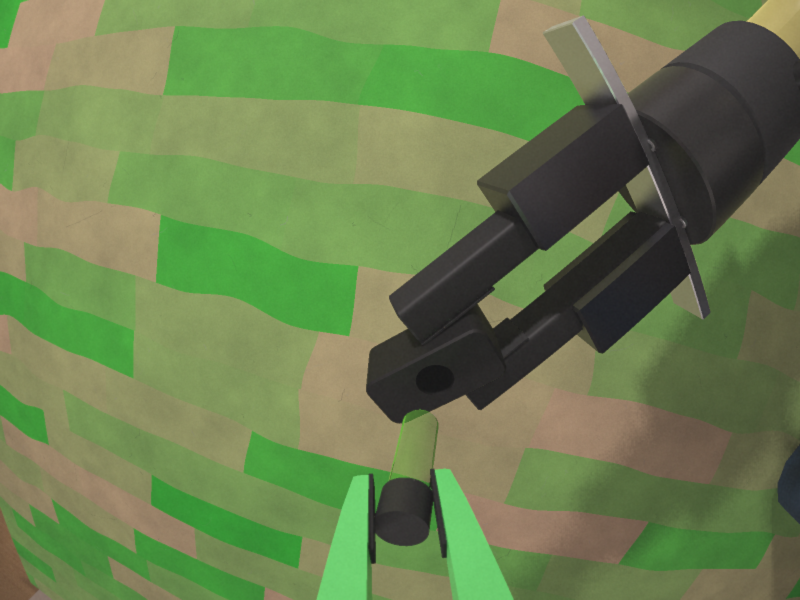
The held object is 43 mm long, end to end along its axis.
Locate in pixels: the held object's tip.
(420, 422)
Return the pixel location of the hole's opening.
(435, 380)
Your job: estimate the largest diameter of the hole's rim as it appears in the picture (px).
39
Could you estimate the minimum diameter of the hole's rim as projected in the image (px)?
30
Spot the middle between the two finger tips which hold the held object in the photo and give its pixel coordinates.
(402, 478)
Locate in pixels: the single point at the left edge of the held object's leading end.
(404, 422)
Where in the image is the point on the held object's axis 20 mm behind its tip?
(413, 465)
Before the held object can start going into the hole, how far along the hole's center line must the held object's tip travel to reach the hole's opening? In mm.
11.3 mm
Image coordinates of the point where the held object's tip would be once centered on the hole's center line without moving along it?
(437, 403)
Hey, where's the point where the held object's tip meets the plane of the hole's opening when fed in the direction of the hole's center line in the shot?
(419, 399)
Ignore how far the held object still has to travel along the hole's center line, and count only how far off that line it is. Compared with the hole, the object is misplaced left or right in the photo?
Left
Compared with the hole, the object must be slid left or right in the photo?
Right
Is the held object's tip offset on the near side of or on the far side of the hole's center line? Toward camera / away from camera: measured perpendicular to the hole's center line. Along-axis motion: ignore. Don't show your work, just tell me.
Far side
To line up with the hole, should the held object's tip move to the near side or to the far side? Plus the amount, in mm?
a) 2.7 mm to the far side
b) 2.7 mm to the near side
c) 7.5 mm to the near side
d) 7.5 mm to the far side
c
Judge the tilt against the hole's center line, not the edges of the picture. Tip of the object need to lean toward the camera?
Yes
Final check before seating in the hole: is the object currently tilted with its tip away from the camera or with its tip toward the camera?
It is tilted with its tip 7° away from the camera.
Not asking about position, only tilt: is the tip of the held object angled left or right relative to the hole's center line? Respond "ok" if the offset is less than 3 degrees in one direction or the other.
Right
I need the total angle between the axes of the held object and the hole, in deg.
11
